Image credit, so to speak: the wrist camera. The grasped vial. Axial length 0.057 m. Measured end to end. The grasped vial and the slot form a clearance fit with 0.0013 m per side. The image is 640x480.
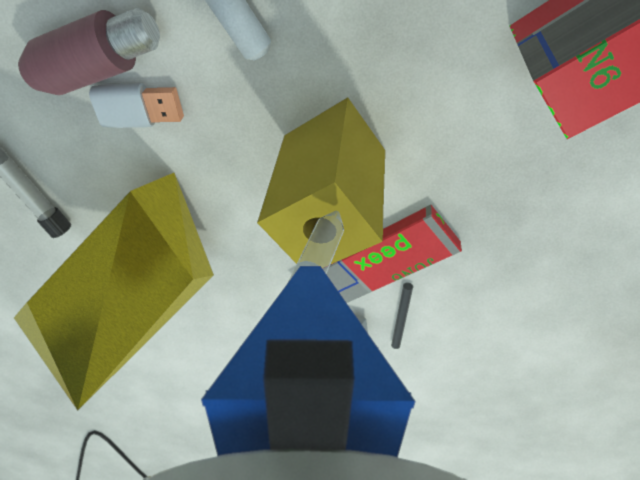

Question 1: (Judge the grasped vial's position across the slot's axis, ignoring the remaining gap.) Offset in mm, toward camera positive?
10.0 mm

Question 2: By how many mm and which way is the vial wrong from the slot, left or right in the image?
4.3 mm right

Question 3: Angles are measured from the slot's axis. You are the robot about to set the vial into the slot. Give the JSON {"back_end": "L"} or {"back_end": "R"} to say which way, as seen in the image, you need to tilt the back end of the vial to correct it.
{"back_end": "R"}

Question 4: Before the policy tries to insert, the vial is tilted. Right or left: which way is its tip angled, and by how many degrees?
Right, 10 degrees

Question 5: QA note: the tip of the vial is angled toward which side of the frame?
Right

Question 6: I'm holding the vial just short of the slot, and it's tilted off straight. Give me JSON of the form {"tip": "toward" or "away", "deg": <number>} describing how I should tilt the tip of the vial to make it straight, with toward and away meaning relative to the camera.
{"tip": "toward", "deg": 3}
